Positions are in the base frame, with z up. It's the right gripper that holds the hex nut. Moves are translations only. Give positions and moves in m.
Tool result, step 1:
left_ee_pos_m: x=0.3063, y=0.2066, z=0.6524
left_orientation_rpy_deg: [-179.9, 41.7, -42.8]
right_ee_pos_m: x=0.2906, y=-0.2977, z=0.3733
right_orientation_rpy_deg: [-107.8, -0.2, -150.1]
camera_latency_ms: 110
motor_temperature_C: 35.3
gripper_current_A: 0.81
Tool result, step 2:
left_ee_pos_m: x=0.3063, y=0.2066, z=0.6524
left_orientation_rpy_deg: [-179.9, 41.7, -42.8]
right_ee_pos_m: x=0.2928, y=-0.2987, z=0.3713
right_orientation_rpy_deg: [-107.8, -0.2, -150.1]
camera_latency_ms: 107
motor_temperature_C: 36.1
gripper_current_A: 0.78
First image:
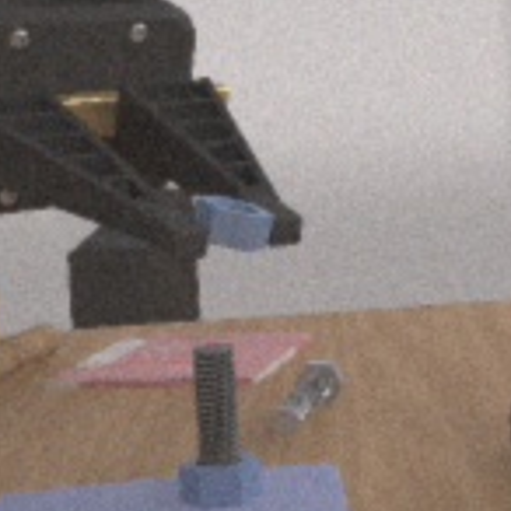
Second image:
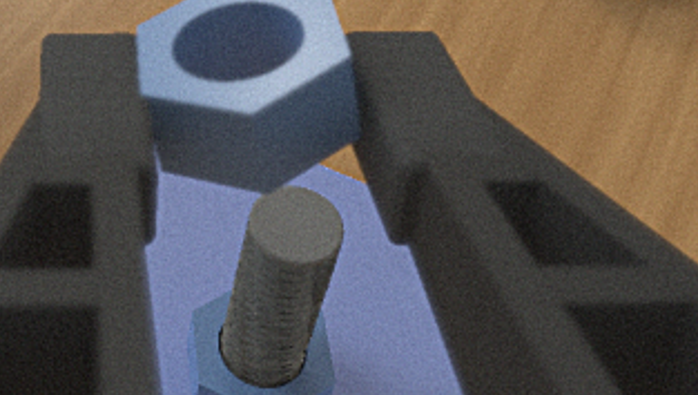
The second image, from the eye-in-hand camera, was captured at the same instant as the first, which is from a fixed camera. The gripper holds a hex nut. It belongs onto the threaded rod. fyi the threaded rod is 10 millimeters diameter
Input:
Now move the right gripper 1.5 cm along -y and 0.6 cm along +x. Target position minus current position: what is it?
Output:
x=0.0060, y=-0.0150, z=0.0000
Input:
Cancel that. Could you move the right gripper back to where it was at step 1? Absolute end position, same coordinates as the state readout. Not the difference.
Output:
x=0.2906, y=-0.2977, z=0.3733
